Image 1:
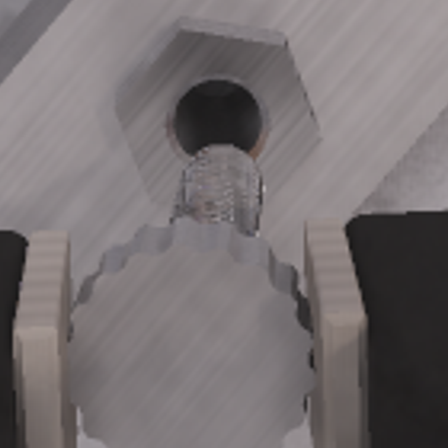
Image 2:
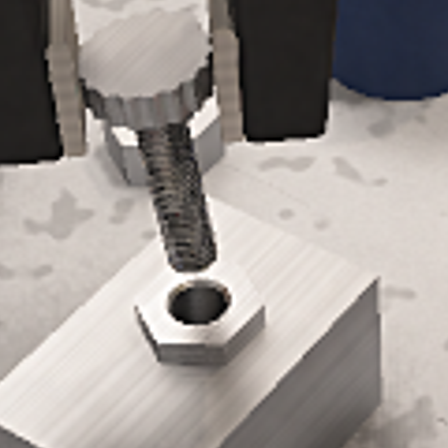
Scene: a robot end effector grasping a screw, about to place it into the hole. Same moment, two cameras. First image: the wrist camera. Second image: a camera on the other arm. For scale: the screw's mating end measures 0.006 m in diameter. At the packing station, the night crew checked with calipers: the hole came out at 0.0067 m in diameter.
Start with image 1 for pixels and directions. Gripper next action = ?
Tilt the screw's tail end 4 degrees right, pivoting on its tip. Shift the screw 0.14 cm to the near side. Then guide it straight in.
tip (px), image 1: [221, 183]
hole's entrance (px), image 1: [217, 124]
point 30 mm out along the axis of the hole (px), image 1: [223, 280]
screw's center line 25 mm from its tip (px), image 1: [195, 330]
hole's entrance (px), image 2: [198, 301]
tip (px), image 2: [193, 257]
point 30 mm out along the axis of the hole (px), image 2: [172, 107]
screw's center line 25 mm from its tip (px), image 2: [152, 90]
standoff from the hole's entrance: 0.88 cm
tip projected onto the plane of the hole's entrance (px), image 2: [200, 310]
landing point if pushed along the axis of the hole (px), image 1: [220, 143]
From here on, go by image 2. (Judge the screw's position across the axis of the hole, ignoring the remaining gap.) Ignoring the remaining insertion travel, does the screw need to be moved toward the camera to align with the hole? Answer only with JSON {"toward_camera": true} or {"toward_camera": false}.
{"toward_camera": false}
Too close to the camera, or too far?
Too close.
